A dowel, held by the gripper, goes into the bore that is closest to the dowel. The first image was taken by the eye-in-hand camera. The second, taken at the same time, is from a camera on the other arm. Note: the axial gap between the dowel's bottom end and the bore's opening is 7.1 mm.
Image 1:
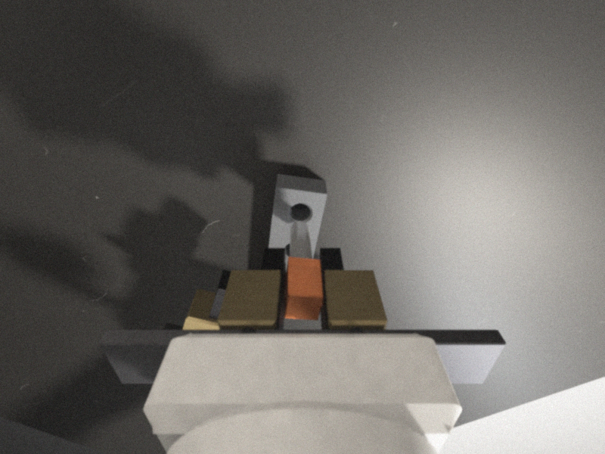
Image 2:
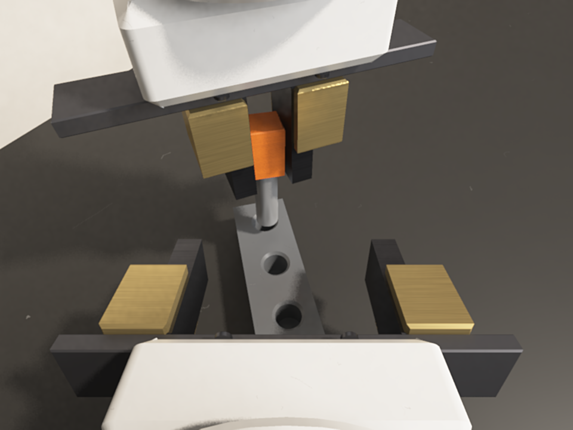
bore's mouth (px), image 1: [300, 213]
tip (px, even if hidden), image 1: [299, 228]
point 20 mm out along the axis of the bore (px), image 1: [299, 233]
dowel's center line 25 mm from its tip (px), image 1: [301, 256]
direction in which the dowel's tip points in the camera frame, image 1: [-0.03, -0.55, 0.83]
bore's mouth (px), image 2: [264, 221]
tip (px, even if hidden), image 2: [267, 219]
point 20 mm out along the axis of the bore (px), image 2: [262, 194]
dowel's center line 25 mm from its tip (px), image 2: [265, 183]
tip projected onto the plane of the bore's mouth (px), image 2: [268, 228]
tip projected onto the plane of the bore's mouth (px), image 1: [299, 221]

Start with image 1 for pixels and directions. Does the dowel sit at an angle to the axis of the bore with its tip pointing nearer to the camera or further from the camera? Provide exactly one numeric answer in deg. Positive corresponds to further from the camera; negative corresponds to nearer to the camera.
0

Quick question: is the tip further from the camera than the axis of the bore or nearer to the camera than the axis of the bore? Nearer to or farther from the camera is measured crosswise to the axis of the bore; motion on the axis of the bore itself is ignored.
further

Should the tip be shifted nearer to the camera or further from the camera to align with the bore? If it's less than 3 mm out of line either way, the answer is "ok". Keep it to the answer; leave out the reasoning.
nearer

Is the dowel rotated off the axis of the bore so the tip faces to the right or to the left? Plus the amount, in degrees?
2 degrees left

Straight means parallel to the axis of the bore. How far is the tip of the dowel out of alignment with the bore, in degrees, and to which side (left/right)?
2 degrees, left

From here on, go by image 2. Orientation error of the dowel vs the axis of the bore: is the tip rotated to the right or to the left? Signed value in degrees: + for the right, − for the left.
-2

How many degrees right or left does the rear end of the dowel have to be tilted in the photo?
2° left.

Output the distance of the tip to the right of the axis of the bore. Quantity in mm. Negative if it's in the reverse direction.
1.3
